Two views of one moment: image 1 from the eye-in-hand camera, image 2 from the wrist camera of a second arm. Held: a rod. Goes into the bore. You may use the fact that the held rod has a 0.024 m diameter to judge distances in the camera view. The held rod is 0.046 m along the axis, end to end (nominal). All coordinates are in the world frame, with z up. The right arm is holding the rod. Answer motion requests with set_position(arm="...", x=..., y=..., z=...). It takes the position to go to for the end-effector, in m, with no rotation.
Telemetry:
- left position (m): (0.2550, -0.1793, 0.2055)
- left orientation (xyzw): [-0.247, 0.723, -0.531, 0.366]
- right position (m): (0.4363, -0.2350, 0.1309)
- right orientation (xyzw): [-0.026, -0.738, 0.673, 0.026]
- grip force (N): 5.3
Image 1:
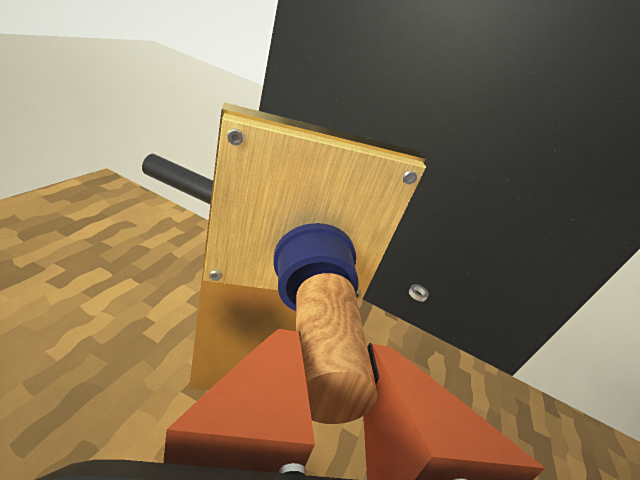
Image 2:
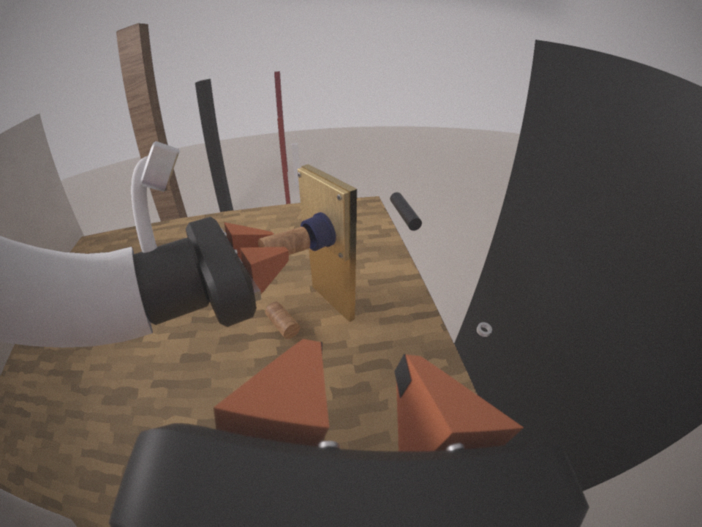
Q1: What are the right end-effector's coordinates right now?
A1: (0.4363, -0.2350, 0.1309)
